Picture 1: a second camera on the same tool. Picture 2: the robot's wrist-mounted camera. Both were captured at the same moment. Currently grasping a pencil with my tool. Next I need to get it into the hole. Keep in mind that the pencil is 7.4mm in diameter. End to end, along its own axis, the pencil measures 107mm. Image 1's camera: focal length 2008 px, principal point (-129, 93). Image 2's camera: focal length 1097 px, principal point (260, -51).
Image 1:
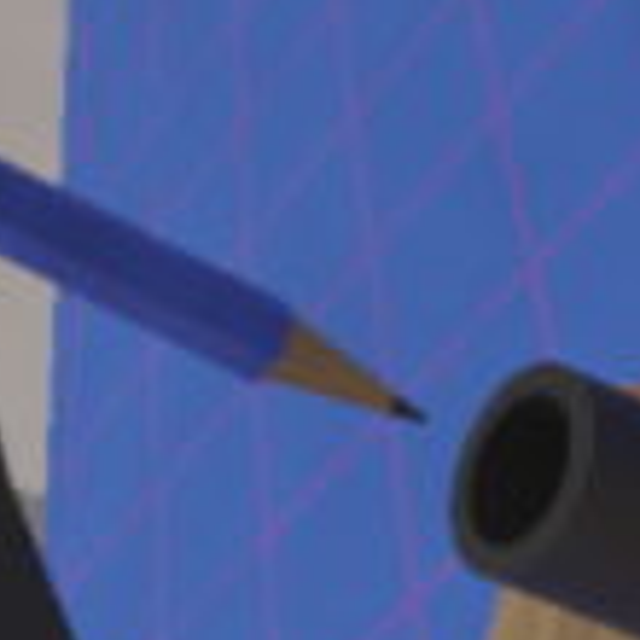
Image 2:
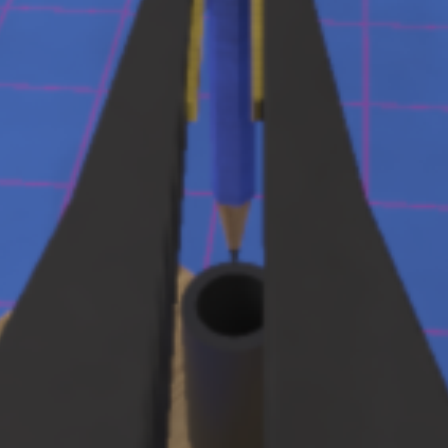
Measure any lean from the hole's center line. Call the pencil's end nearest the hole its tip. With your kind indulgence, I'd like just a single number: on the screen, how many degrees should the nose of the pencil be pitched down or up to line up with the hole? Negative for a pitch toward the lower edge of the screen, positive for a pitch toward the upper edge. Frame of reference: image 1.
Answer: +4°
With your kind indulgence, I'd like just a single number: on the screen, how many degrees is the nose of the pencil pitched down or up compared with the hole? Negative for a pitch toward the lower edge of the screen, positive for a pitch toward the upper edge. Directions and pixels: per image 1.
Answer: -4°
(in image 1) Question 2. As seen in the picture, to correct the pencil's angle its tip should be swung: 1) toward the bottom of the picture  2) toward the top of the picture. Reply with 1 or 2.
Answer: 2
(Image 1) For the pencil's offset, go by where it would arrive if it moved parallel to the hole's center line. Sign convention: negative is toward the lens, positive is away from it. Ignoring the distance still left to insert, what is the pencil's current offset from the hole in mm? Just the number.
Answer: 1.0
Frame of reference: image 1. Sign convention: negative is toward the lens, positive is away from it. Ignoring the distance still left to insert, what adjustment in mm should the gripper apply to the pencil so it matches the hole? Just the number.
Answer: -1.0
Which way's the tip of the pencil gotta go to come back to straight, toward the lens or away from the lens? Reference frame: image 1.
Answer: Away
